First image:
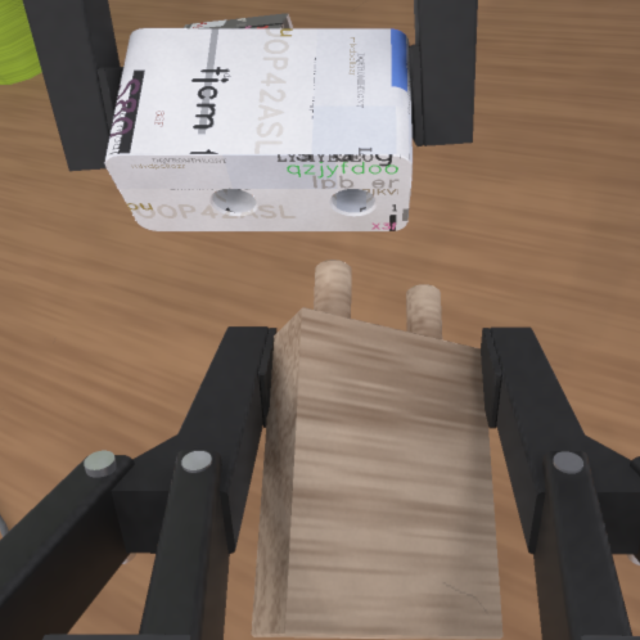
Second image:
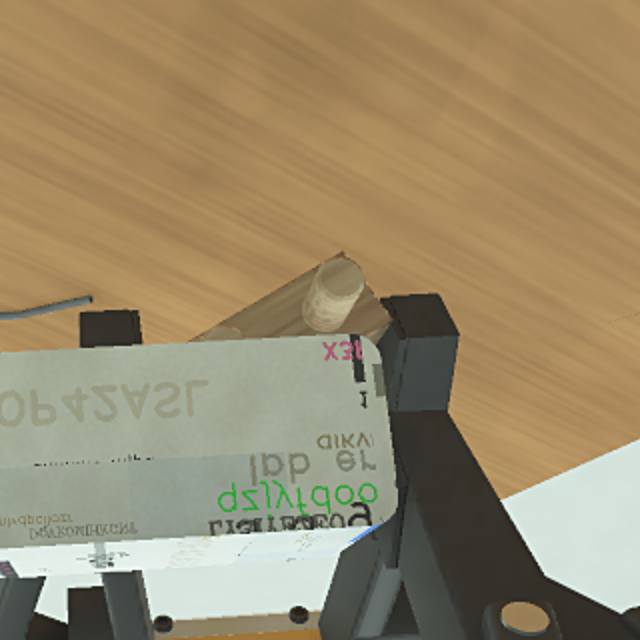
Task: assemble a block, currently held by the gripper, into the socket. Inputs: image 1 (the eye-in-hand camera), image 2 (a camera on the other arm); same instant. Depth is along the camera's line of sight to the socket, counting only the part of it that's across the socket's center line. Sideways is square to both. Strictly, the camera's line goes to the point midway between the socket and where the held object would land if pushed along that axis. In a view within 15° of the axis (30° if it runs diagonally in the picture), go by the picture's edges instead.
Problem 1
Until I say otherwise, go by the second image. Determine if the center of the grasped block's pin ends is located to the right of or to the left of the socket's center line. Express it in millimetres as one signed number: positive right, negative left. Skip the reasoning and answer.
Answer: 3.3
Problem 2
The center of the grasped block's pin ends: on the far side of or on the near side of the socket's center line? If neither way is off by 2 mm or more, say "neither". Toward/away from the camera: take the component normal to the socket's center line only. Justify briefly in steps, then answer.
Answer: The second image: tip at [283, 311], socket at [194, 471]
The first image: tip at [379, 279], socket at [293, 202]
Let g be the gap along the axis, d the offset away from the second image's camera, and s the offset to the right in the second image
s ≈ 3.3 mm
In the second image it looks -29.2 mm out along the axis: 0.23 g - 0.97 d + 0.04 s = -29.2
In the first image it looks 15.6 mm out along the axis: 0.83 g + 0.46 d - 0.32 s = 15.6
Solving: g = 2.9 mm, d = 30.9 mm
=> Far side
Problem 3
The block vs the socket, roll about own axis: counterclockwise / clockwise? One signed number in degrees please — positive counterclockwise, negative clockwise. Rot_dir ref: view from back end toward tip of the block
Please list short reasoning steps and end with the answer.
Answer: Across its tip, its midline runs from [270, 292] to [296, 330]
Matched to the socket, that would run from [281, 289] to [286, 334]
So it's rolled about 28° clockwise
=> -28
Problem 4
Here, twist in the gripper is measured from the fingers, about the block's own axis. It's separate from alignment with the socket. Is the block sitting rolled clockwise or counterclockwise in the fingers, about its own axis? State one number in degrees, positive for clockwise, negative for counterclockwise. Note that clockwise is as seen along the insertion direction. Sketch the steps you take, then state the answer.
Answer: Across its tip, its midline runs from [270, 292] to [296, 330]
Square in the fingers, that would run from [281, 289] to [286, 334]
So it's rolled about 28° clockwise
=> 28
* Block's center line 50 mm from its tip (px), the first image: [379, 505]
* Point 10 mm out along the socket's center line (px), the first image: [291, 247]
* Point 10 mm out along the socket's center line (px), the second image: [189, 484]
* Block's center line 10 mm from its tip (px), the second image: [274, 333]
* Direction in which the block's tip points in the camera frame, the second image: [0.03, -0.25, -0.97]
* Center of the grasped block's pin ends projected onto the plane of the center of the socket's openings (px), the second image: [286, 305]
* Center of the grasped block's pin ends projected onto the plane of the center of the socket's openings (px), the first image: [379, 268]
